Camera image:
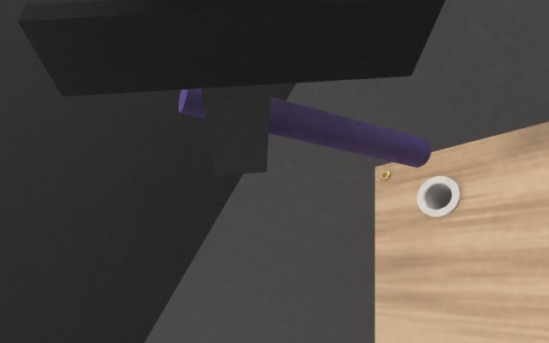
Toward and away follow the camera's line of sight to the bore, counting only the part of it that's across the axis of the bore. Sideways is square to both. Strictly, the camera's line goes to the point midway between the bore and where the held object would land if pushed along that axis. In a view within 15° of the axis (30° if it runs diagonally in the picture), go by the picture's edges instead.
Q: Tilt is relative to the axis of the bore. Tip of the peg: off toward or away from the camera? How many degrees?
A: Toward, 7°
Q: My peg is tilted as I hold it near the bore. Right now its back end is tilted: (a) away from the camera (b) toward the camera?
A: a
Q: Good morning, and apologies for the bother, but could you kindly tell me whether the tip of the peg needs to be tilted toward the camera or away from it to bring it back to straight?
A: Away
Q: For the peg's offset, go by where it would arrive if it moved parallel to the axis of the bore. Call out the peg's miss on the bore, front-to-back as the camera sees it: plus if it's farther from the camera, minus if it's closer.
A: -6.1 mm
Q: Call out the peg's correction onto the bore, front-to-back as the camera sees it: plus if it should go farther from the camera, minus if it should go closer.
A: +6.1 mm
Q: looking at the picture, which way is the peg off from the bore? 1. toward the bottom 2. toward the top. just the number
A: 2
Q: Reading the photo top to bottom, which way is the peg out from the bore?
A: Toward the top
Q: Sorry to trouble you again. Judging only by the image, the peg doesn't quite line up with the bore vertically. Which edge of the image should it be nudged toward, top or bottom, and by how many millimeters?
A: Bottom, 9.3 mm
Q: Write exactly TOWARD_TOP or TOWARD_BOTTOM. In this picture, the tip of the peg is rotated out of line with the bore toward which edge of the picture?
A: TOWARD_TOP
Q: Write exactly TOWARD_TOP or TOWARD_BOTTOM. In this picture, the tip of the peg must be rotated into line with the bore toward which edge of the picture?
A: TOWARD_BOTTOM
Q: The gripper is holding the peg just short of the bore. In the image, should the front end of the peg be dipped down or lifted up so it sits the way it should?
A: down
